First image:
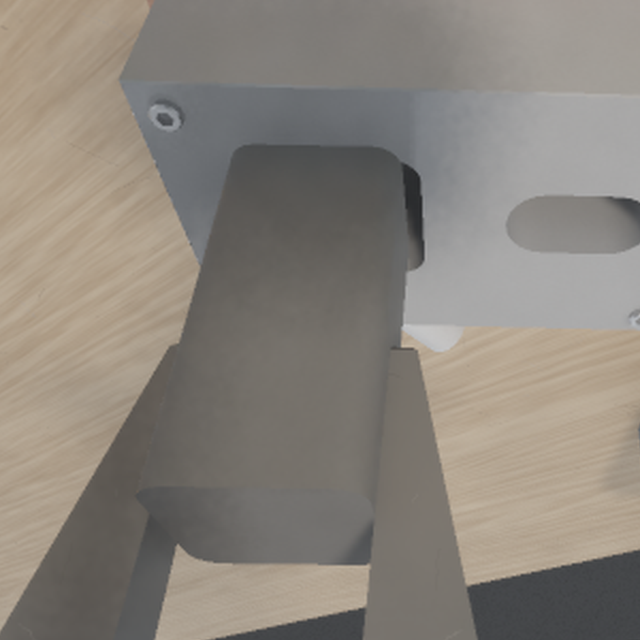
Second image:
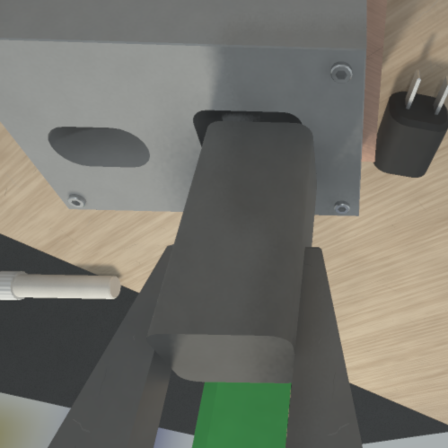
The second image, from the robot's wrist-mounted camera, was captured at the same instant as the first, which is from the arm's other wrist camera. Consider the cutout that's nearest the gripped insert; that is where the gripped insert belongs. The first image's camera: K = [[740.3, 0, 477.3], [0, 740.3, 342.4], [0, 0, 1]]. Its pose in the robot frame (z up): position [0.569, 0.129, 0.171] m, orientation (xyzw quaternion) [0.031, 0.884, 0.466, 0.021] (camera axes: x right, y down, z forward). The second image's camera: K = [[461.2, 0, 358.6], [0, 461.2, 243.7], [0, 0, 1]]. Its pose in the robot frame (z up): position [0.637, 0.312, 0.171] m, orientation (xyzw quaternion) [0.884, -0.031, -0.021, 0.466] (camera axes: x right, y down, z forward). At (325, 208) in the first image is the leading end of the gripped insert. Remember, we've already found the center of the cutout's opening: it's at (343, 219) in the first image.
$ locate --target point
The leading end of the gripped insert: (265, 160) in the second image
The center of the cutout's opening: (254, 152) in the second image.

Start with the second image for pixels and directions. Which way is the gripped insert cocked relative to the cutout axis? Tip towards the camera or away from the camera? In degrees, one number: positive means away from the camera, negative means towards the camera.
0.0
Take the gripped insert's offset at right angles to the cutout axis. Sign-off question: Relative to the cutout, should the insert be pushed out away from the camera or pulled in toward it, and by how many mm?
In toward the camera, 2.2 mm
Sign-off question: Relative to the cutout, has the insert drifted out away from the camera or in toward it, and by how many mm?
Out away from the camera, 2.2 mm
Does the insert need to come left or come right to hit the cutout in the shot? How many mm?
Left, 3.5 mm
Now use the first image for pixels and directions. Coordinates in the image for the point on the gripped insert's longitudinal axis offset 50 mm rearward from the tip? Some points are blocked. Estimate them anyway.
(281, 473)
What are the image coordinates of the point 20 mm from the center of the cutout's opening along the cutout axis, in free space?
(330, 309)
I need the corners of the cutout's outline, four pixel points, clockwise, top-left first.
(246, 156), (420, 161), (425, 272), (279, 269)
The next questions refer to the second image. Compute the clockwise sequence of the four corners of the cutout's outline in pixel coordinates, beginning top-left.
(188, 109), (301, 112), (308, 187), (214, 185)
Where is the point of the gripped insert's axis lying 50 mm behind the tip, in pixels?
(236, 325)
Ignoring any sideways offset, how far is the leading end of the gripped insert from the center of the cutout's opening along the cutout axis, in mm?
0.2 mm
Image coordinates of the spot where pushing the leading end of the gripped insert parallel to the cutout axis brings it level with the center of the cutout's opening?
(265, 160)
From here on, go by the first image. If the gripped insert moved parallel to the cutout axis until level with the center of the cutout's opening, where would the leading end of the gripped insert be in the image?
(326, 207)
